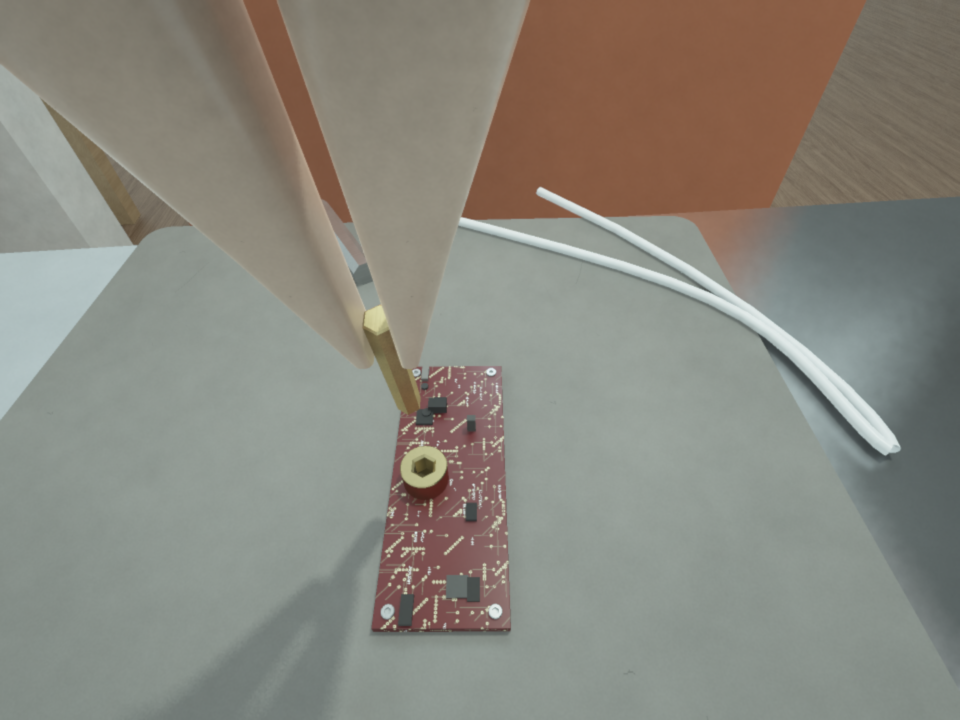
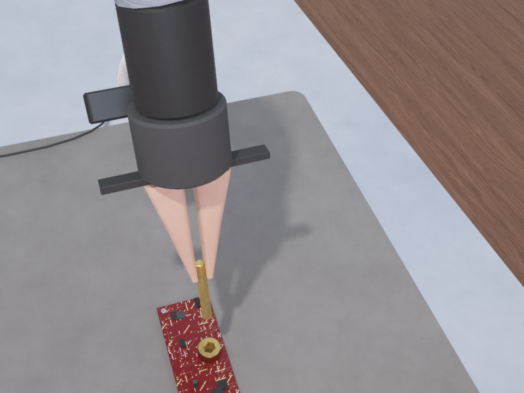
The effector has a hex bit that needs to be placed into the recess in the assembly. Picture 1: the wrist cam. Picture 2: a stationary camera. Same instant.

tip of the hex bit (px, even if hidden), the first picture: (409, 403)
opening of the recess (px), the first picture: (423, 465)
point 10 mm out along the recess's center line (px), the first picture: (421, 453)
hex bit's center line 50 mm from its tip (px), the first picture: (384, 335)
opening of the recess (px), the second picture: (209, 347)
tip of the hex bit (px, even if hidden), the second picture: (207, 316)
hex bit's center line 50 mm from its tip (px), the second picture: (200, 271)
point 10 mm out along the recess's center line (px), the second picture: (208, 341)
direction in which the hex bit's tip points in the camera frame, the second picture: [0.06, 0.83, 0.55]
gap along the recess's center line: 47.5 mm
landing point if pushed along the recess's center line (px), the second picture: (208, 344)
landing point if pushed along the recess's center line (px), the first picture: (423, 471)
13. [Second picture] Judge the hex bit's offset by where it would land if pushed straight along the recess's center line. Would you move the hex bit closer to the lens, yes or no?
Yes
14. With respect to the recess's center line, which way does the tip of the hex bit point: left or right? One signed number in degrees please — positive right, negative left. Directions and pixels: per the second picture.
+5
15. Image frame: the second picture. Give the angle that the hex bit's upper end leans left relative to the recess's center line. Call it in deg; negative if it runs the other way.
+5
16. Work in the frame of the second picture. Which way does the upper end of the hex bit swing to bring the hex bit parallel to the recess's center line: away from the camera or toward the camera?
toward
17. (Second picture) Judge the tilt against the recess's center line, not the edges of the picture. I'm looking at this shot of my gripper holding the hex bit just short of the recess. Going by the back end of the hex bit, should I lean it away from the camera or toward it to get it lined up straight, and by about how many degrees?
Toward the camera, 16°
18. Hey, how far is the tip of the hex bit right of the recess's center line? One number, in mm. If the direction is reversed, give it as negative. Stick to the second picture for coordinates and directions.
-0.8
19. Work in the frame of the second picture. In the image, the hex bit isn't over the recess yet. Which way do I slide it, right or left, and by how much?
Right, 0.8 mm
